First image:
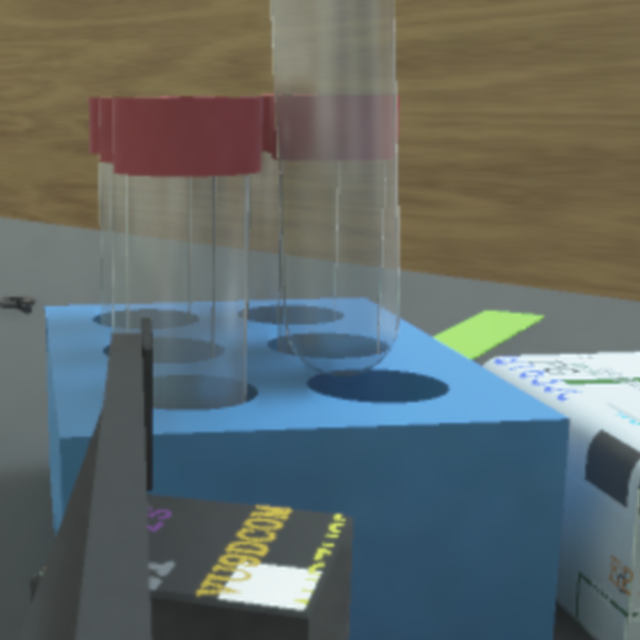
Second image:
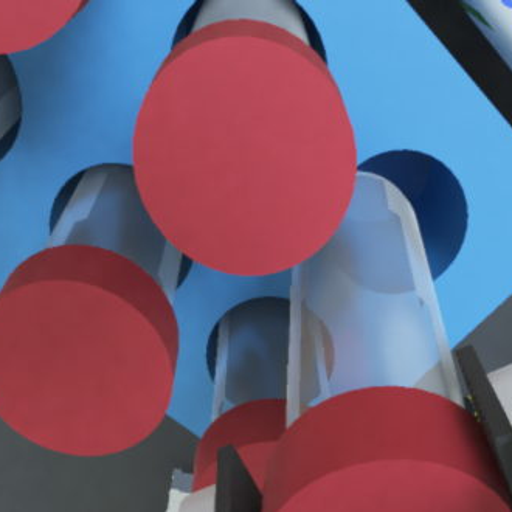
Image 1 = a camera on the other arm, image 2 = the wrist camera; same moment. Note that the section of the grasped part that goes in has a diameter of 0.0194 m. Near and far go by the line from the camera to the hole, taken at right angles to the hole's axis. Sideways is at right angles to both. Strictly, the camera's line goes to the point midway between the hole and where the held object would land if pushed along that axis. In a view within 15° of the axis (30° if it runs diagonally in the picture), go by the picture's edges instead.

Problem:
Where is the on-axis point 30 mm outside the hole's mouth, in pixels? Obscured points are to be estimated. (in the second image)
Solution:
(425, 298)

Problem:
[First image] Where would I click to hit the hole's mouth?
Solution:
(377, 385)

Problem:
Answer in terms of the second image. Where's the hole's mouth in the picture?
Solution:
(397, 225)

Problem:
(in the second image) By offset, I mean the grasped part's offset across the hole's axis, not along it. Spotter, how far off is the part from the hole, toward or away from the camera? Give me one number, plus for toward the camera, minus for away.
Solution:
+4.0 mm

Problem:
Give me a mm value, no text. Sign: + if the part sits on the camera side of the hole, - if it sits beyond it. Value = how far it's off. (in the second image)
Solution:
4.0

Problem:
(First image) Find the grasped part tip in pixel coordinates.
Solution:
(343, 374)

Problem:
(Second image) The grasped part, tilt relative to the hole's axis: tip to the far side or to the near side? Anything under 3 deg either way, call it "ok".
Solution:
ok

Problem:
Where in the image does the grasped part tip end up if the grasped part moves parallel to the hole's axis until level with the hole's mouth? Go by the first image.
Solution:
(343, 376)

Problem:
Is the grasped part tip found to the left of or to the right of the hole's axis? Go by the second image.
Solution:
left

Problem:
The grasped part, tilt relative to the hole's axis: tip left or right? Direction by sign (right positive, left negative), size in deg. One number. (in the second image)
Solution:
+3

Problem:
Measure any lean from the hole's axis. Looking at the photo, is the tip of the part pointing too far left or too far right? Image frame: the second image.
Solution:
It's pointing too far right.

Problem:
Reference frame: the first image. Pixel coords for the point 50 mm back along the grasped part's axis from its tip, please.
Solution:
(334, 73)

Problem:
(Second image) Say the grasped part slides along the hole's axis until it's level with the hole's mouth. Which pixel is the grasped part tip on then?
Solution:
(353, 217)

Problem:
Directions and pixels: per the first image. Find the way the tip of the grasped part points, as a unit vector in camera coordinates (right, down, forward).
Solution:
[0.07, 0.97, 0.23]

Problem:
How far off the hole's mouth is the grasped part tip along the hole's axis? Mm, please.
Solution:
0.5 mm

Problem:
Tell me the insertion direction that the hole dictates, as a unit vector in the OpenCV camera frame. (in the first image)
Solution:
[0.01, 0.97, 0.23]

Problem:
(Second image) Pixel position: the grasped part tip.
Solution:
(353, 218)

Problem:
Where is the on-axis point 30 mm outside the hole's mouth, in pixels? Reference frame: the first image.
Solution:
(384, 203)

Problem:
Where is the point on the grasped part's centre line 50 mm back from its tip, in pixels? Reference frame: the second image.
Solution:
(369, 371)

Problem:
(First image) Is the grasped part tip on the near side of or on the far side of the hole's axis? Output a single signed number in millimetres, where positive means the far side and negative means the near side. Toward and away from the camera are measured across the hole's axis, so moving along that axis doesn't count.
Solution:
+5.0

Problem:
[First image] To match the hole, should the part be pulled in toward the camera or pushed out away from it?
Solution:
Pulled in
